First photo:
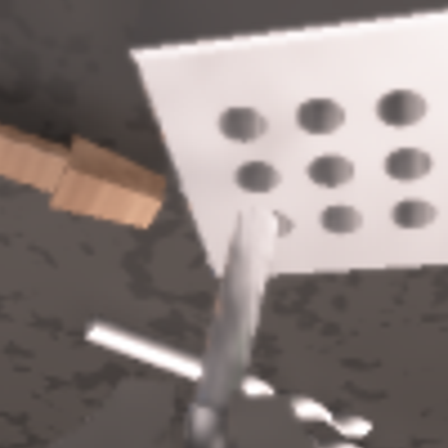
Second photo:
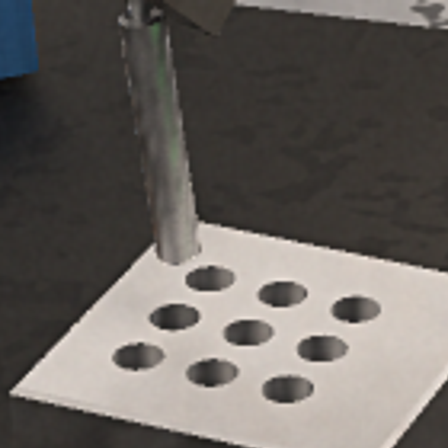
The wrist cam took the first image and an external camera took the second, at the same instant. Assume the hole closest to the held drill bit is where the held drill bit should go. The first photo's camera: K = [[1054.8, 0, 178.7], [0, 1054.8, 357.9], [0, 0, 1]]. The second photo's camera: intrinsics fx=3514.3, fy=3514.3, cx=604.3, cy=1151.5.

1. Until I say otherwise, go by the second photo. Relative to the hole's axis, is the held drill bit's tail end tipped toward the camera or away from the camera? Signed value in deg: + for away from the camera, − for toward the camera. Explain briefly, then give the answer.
If it were straight, the held drill bit would be seen about 61° from end-on
It's seen about 65° from end-on
Its tail end leans 65 - 61 = 4° away from the camera, so its leading end points toward the camera
=> 4

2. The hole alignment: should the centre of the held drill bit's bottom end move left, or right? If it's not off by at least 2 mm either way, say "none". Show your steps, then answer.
Leading end at x=179, y=256, hole at x=174, y=317
Gap along the axis ≈ 8.7 mm
Pushed straight in, it lands at x=184, y=314
Its miss has a component of 10.1 px right
Scale that way ≈ 7.46 px/mm
Offset = 10.1 / 7.46 = 1.4 mm
=> none

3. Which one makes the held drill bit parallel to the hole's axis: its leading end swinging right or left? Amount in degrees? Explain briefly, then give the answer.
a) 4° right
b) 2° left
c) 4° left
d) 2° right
Leading end at x=179, y=256
30 mm back along its center line: x=145, y=39
If it were straight, that would be at x=161, y=44
The difference has a component of 15.4 px left
At about 7.89 px/mm, that's 15.4 / 7.89 = 2.0 mm
Its tail end leans asin(2.0 / 30) = 4° that way, so its leading end points right
=> c

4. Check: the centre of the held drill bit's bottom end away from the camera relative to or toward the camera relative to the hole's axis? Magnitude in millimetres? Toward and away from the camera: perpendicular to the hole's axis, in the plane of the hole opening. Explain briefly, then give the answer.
The second photo: leading end at x=179, y=256, hole at x=174, y=317
The first photo: leading end at x=257, y=217, hole at x=257, y=177
Let g be the gap along the axis, d the offset away from the second photo's camera, and s the offset to the right in the second photo
s ≈ 1.3 mm
In the second photo it looks 7.8 mm out along the axis: 0.87 g + 0.5 d = 7.8
In the first photo it looks 5.6 mm out along the axis: 0.74 g - 0.48 d - 0.47 s = 5.6
Solving: g = 8.7 mm, d = 0.5 mm
=> away, 0.5 mm
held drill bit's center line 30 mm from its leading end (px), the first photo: x=217, y=395
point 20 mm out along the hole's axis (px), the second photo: x=162, y=181
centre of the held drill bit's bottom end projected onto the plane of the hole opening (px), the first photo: x=262, y=172

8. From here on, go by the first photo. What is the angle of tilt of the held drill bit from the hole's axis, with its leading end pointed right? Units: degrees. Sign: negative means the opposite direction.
5

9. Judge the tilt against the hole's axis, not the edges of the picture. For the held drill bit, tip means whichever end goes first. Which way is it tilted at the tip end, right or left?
right
